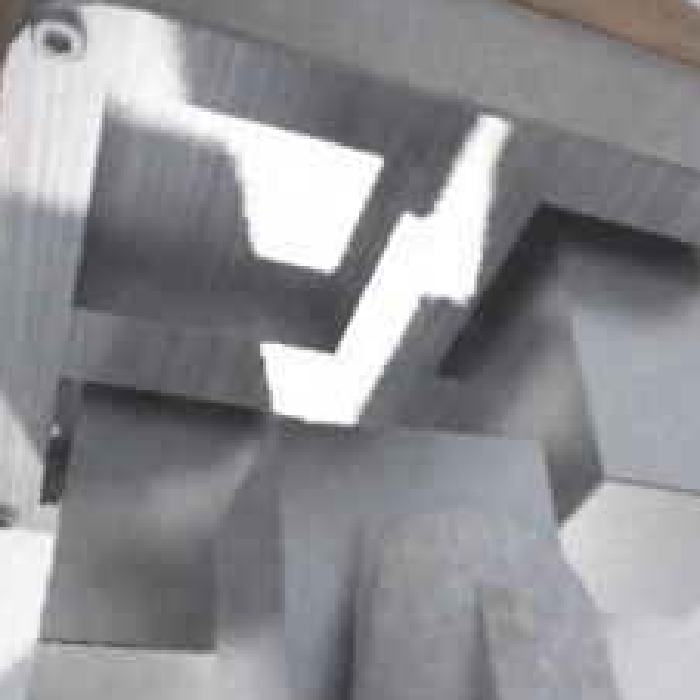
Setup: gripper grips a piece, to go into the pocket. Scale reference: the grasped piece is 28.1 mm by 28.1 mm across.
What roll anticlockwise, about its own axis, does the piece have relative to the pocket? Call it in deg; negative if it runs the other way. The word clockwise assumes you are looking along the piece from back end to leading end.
0
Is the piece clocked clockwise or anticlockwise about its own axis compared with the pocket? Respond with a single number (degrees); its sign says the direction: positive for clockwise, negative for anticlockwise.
0
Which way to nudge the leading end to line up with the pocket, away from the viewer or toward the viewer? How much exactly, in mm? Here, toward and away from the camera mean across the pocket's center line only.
Toward, 7.7 mm
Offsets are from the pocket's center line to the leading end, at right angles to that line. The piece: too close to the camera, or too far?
Too far
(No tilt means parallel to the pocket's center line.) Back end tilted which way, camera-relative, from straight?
Away from the camera.
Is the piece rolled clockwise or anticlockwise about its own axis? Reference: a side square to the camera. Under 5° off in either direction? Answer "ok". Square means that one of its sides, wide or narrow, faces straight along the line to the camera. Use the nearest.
Clockwise
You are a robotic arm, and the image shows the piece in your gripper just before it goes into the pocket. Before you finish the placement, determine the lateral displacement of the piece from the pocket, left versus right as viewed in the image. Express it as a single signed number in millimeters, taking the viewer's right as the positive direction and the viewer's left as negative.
+14.9 mm
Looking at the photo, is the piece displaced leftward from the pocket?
No
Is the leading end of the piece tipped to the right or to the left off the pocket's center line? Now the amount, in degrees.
Left, 3°
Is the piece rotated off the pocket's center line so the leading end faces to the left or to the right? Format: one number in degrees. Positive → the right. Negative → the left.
-3
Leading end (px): x=369, y=486
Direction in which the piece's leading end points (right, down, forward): [-0.13, -0.87, 0.48]
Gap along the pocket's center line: 29.7 mm
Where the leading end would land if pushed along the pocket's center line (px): x=361, y=289
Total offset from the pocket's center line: 16.8 mm
